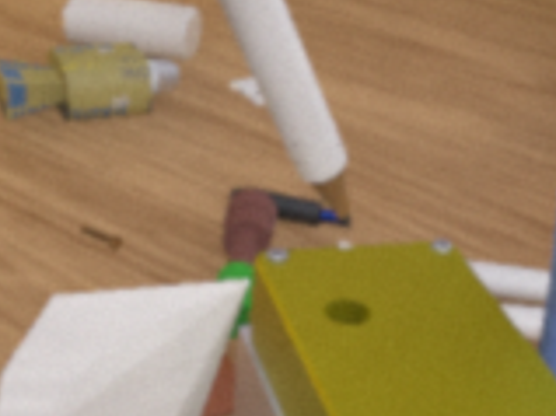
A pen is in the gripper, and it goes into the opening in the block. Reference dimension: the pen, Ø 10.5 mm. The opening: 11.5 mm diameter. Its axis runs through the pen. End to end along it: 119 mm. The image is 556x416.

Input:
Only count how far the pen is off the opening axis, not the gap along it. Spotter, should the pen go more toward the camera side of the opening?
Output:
No
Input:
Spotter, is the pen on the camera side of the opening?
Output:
Yes
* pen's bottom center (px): (349, 227)
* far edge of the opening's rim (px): (349, 299)
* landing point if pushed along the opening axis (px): (337, 320)
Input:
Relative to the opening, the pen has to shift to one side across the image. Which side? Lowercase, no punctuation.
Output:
right
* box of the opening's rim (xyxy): [323, 299, 371, 325]
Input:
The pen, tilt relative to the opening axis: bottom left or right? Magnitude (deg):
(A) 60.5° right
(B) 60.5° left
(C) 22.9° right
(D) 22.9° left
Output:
C
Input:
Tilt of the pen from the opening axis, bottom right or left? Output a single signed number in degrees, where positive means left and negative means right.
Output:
-22.9
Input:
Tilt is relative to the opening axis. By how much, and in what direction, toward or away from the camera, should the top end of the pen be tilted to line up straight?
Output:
19.4° away from the camera
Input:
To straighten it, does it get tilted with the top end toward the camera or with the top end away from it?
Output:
Top away
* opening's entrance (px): (347, 312)
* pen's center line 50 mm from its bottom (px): (267, 40)
